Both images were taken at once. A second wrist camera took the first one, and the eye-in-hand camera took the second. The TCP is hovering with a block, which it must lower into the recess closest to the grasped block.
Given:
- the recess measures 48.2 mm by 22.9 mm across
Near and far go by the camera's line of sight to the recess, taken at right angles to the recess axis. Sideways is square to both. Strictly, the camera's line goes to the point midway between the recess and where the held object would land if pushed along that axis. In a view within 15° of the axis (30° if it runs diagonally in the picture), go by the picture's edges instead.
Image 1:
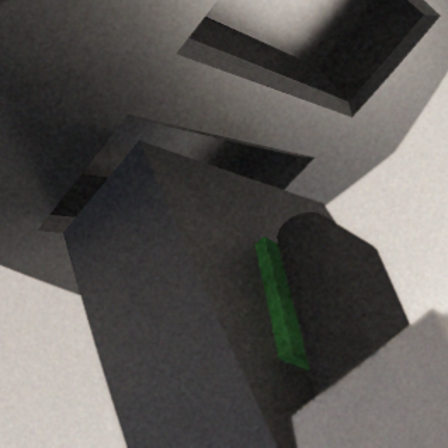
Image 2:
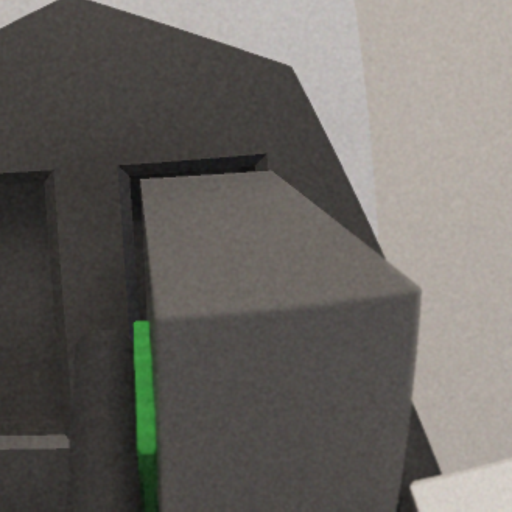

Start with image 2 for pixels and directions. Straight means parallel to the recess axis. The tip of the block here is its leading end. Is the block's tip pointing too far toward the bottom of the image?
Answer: No

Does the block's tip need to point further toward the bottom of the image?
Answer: Yes

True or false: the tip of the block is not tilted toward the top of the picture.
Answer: False
